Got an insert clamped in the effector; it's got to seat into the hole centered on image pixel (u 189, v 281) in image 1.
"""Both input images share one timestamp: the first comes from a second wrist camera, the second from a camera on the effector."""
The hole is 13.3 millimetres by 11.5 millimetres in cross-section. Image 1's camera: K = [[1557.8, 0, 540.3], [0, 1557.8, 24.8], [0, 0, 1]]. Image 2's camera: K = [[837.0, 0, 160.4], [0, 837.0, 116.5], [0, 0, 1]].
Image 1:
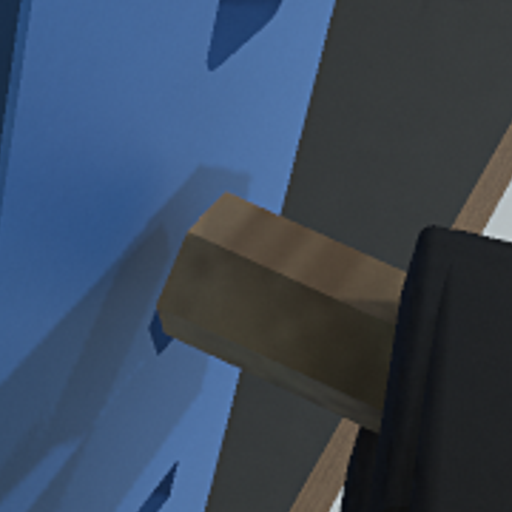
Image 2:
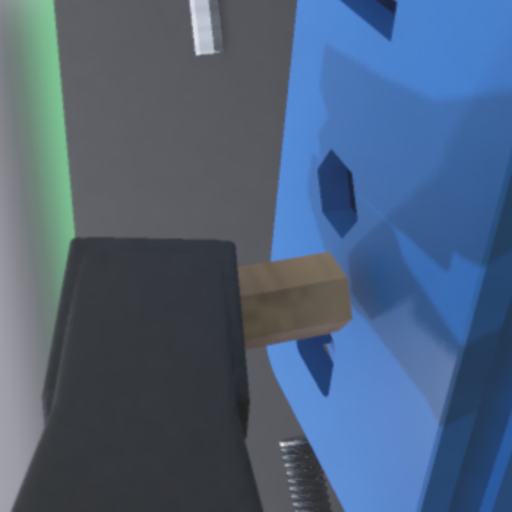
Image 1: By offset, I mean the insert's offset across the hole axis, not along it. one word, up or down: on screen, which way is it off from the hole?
up
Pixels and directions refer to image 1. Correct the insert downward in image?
Yes
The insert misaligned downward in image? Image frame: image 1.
No
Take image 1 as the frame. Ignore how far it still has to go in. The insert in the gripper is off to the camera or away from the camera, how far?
To the camera, 13.4 mm.
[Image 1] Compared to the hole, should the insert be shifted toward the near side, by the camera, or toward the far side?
Toward the far side, 13.4 mm.
